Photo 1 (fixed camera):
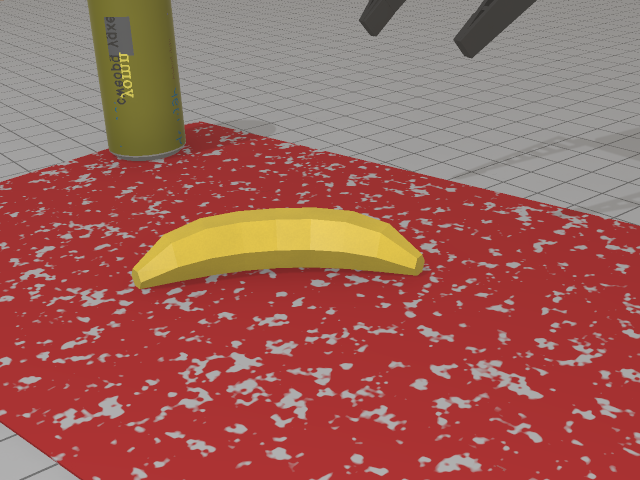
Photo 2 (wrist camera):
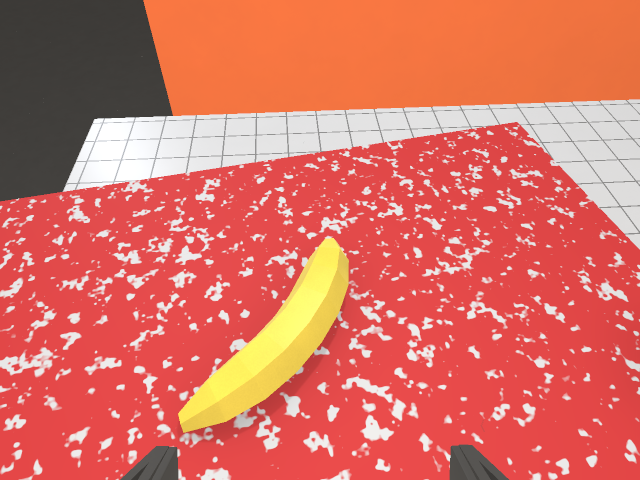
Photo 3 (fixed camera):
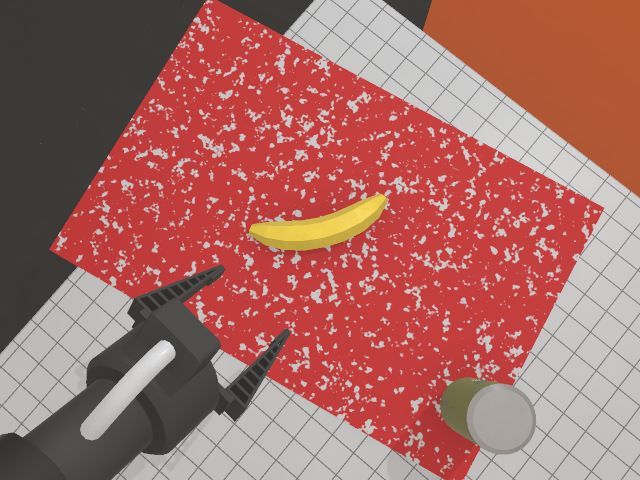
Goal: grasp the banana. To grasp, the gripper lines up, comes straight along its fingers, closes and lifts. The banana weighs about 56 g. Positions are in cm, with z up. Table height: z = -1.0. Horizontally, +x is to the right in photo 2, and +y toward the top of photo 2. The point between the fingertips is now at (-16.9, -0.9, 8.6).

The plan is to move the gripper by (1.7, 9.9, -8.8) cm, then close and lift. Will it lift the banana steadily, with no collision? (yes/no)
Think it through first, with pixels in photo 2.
Open fingertips: (281, 322) and (410, 322)
Their height above the table: 0.8 cm
Way in: a finger hits the banana at (272, 358).
Answer: no
